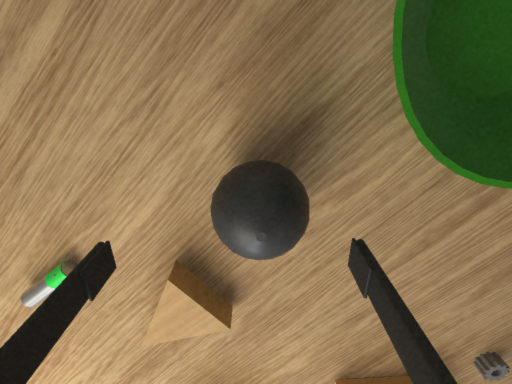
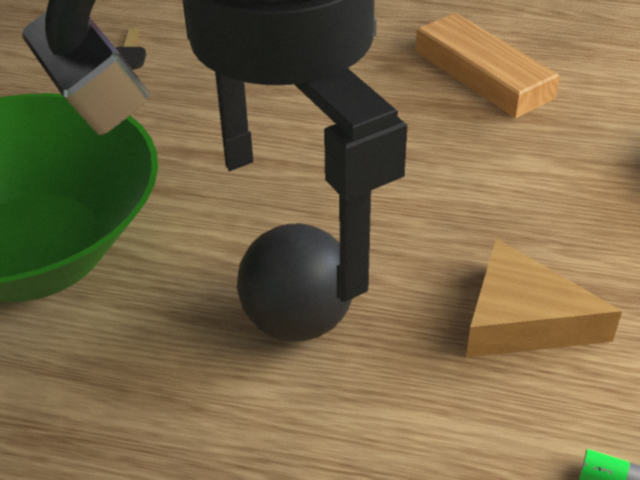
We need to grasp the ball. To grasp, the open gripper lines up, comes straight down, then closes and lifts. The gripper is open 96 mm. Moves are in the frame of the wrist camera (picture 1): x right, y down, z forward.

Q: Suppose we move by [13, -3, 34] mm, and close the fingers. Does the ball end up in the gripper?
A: No
